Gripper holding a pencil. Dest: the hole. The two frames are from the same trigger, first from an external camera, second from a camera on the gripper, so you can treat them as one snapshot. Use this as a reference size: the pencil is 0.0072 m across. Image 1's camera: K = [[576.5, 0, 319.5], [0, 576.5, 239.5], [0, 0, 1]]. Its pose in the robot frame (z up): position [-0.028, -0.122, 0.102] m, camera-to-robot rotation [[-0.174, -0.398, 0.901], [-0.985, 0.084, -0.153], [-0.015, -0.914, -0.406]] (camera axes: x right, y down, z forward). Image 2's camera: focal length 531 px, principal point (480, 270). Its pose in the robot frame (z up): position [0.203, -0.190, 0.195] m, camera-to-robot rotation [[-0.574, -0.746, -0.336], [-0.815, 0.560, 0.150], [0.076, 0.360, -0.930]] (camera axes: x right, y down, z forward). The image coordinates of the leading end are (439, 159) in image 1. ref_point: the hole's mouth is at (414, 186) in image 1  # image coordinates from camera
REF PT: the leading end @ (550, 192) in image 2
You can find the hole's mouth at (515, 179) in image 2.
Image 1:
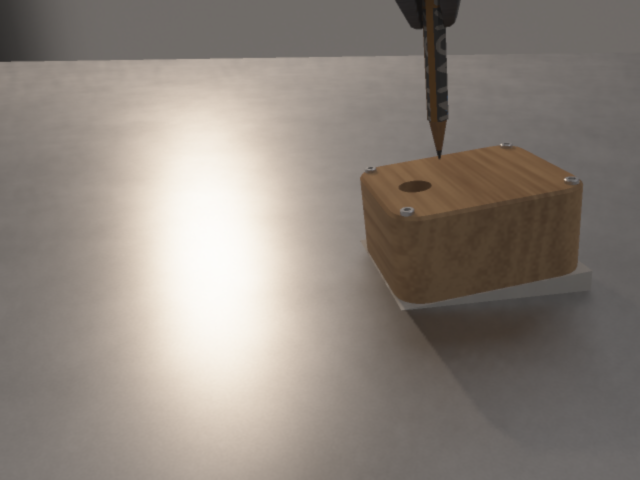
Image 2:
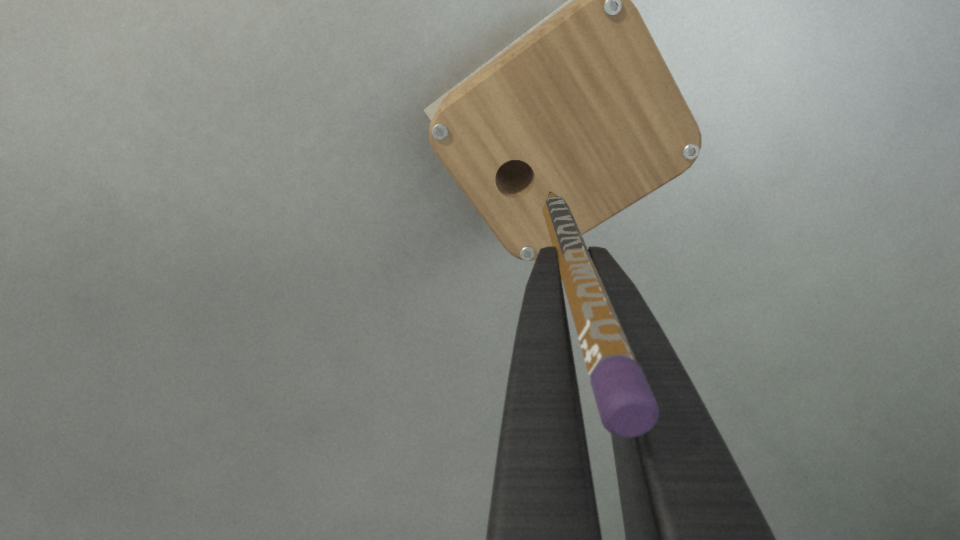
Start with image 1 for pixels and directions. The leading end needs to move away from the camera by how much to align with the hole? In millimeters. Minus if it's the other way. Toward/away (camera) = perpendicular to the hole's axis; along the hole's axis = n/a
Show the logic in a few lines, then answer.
Image 1: leading end at (439, 159), hole at (414, 186)
Image 2: leading end at (550, 192), hole at (515, 179)
Let g be the gap along the axis, d the offset away from image 1's camera, and s the offset to the right in image 1
s ≈ 9.0 mm
In image 1 it looks 8.8 mm out along the axis: 0.94 g + 0.35 d - 0.01 s = 8.8
In image 2 it looks 5.6 mm out along the axis: 0.27 g - 0.96 d - 0.1 s = 5.6
Solving: g = 10.8 mm, d = -3.7 mm
=> 3.7

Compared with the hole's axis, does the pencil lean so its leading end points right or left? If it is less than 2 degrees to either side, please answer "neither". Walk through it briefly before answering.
Leading end at (439, 159)
30 mm back along its center line: (435, 71)
If it were straight, that would be at (435, 71)
The difference has a component of 0.0 px left
At about 3.14 px/mm, that's 0.0 / 3.14 = 0.0 mm
Its rear end leans asin(0.0 / 30) = 0° that way
=> neither

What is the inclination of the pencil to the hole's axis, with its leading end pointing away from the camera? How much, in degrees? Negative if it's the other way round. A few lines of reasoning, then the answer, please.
If it were straight, the pencil would be seen about 72° from end-on
It's seen about 72° from end-on
Its rear end leans 72 - 72 = 0°
=> 0
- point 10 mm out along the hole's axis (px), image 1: (413, 160)
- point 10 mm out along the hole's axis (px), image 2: (516, 188)
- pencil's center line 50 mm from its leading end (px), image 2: (575, 263)
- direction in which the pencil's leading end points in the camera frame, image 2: [0.02, -0.42, 0.91]
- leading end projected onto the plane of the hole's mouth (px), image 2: (546, 182)
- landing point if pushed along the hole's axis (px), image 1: (440, 188)

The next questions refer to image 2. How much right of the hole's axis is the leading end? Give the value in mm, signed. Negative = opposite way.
9.0
